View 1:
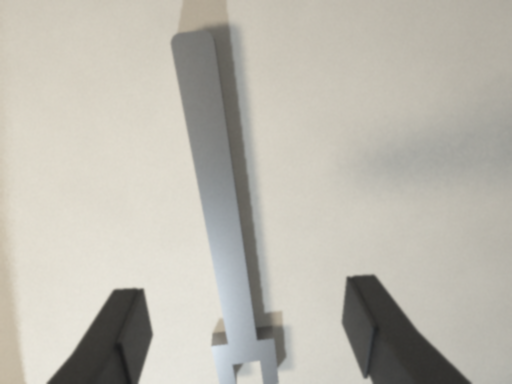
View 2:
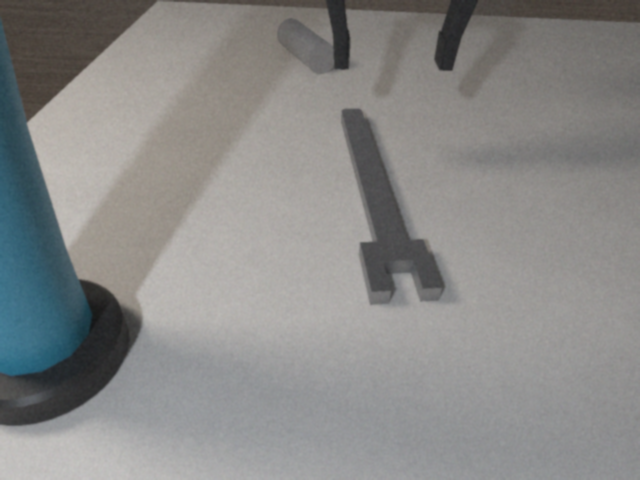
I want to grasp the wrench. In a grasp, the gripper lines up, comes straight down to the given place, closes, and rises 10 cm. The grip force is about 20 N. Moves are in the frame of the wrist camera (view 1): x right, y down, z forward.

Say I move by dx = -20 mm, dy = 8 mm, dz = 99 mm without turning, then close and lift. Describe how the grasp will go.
It's held firmly, and lifts cleanly.

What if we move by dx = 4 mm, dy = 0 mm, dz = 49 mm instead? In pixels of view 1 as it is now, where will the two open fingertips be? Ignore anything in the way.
(189, 274) and (323, 266)

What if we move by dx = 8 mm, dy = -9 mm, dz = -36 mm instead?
(130, 331) and (420, 313)

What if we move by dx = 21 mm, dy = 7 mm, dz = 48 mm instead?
(225, 288) and (359, 280)

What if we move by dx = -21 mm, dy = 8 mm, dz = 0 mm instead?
(88, 336) and (284, 323)

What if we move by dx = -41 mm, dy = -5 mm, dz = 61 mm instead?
(111, 258) and (237, 252)

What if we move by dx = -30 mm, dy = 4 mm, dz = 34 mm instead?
(108, 291) and (257, 282)
